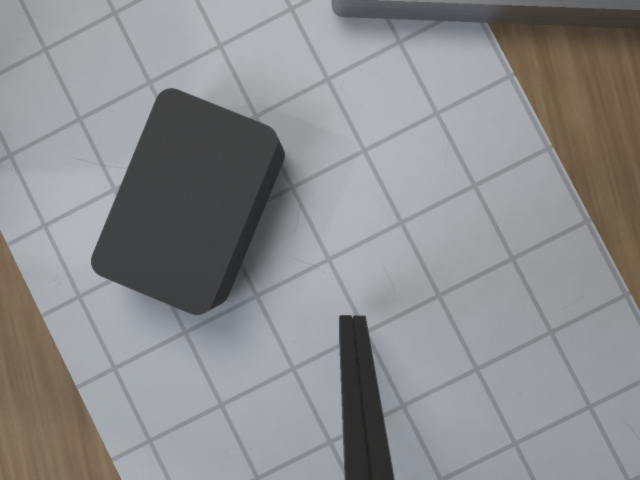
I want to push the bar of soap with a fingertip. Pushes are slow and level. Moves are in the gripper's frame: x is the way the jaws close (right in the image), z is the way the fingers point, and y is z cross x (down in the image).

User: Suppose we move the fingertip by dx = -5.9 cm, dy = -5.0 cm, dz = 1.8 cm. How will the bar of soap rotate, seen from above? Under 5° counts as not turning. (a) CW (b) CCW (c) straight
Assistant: b

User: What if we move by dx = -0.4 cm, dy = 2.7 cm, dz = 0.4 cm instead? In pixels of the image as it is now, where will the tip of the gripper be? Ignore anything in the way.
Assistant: (341, 371)

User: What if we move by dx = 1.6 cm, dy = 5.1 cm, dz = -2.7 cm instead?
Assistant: (393, 470)

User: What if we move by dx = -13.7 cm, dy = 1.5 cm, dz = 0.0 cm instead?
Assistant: (53, 351)

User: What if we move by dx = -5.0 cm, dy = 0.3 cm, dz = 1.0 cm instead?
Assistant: (244, 317)
